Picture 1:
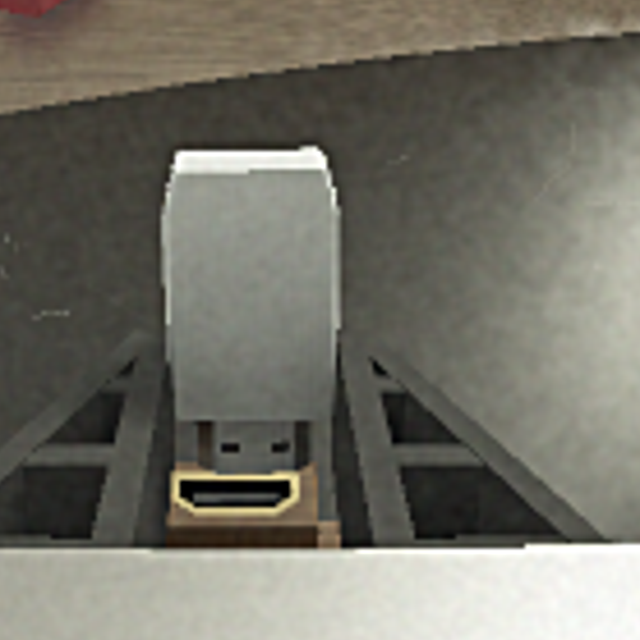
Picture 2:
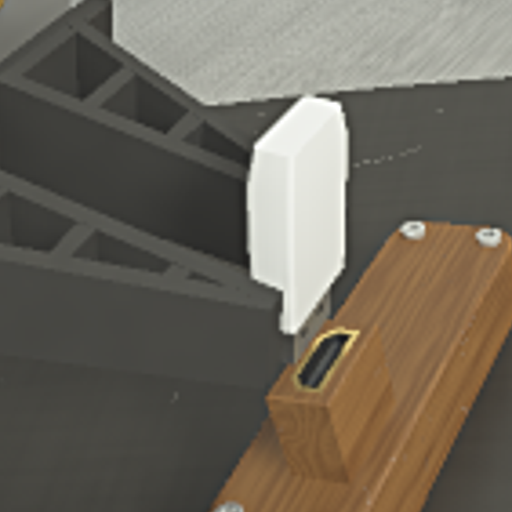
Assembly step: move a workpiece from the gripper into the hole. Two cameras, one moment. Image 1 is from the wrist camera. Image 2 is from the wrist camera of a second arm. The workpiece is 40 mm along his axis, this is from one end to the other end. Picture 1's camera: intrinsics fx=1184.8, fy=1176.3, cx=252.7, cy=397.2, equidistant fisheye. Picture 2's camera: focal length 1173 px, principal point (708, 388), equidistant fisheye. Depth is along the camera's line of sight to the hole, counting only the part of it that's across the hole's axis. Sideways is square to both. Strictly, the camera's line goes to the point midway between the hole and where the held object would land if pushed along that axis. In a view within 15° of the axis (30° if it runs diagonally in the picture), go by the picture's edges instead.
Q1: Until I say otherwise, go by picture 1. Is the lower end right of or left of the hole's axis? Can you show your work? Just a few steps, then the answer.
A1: Lower end at (255, 465), hole at (235, 493)
Gap along the axis ≈ 6.8 mm
Pushed straight in, it lands at (255, 501)
Its miss has a component of 19.9 px right
Scale that way ≈ 7.72 px/mm
Offset = 19.9 / 7.72 = 2.6 mm
Answer: right

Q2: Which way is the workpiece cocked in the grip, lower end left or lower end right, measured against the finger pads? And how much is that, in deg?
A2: right, 1°

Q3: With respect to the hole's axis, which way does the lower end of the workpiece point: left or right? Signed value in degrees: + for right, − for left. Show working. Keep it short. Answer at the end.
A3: Lower end at (255, 465)
30 mm back along its center line: (250, 246)
If it were straight, that would be at (253, 276)
The difference has a component of 1.7 px left
At about 9.1 px/mm, that's 1.7 / 9.1 = 0.2 mm
Its top leans asin(0.2 / 30) = 0° that way
Answer: 0

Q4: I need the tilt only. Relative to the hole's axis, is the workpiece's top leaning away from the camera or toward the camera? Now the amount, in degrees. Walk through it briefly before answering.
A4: If it were straight, the workpiece would be seen about 43° from end-on
It's seen about 55° from end-on
Its top leans 55 - 43 = 12° away from the camera, so its lower end points toward the camera
Answer: away, 12°

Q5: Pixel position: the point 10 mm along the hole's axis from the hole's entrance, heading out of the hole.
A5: (233, 440)

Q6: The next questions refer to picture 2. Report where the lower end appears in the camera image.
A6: (300, 336)

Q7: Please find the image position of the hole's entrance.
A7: (322, 359)

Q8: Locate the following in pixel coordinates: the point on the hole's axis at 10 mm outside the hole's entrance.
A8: (310, 312)

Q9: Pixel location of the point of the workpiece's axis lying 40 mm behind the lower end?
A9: (298, 127)

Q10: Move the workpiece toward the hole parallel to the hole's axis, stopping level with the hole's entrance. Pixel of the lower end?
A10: (309, 368)

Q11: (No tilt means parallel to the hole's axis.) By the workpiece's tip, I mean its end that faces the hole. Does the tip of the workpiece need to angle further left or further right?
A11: Further right

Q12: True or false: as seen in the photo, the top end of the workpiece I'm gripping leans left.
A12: False

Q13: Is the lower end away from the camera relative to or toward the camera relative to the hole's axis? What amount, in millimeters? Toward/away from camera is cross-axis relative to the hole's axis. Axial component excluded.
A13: toward, 1.4 mm
